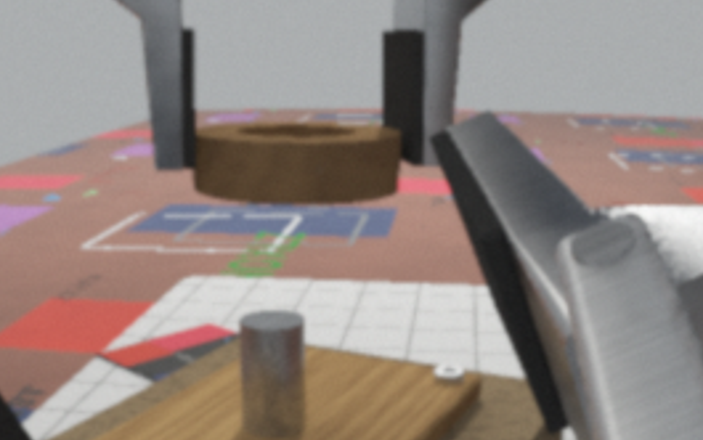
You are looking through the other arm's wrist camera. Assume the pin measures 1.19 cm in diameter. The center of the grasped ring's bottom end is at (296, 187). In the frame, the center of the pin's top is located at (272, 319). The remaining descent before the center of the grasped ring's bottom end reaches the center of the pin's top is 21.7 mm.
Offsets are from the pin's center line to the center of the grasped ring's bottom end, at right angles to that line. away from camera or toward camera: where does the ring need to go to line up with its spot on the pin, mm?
toward camera, 12.9 mm
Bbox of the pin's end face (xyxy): [239, 309, 305, 329]
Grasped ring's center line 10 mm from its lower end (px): (296, 134)
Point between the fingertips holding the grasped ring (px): (295, 159)
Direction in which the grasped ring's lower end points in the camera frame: [0.01, 0.97, 0.25]
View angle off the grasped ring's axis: 81 deg
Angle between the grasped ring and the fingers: 0 deg
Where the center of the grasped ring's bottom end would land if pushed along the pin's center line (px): (297, 298)
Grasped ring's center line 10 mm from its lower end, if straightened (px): (295, 134)
